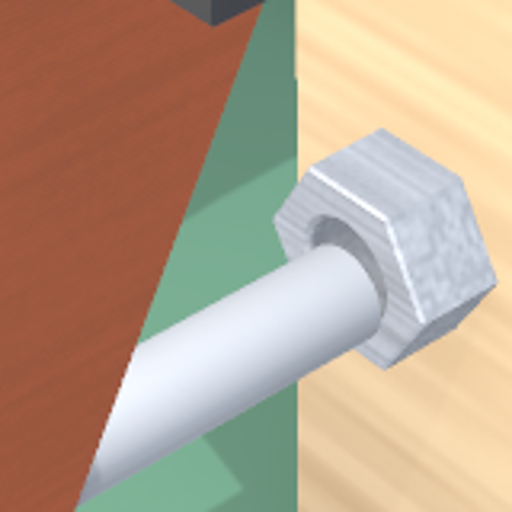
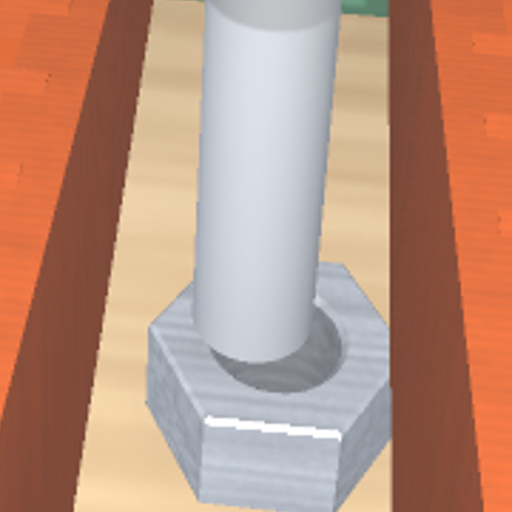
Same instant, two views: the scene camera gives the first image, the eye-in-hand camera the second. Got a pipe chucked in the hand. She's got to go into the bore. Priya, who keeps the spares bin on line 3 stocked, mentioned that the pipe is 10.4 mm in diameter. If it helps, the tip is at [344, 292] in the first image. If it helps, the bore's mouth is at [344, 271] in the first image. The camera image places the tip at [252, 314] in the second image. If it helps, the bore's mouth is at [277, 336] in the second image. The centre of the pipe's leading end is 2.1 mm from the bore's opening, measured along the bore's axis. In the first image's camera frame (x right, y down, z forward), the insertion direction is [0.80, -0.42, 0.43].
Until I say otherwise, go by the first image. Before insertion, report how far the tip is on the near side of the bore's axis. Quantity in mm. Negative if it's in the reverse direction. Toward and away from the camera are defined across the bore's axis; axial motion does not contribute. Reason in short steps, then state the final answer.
The first image: tip at [344, 292], bore at [344, 271]
The second image: tip at [252, 314], bore at [277, 336]
Let g be the gap along the axis, d the offset away from the first image's camera, and s the offset downward in the first image
s ≈ 1.8 mm
In the first image it looks 1.1 mm out along the axis: 0.85 g + 0.53 d = 1.1
In the second image it looks -2.3 mm across the axis (right is positive): 0.65 d - 0.76 s = -2.3
Solving: g = 2.2 mm, d = -1.4 mm
Answer: 1.4

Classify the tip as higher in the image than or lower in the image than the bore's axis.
lower
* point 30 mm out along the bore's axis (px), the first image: [106, 404]
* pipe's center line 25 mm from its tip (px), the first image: [147, 402]
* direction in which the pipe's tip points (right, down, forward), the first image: [0.80, -0.41, 0.44]
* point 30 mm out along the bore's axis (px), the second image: [301, 61]
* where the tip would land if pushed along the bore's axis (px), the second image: [251, 332]
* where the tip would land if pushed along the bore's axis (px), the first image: [360, 283]

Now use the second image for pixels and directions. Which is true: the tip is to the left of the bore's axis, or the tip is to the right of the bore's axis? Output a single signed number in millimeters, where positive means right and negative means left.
-2.3
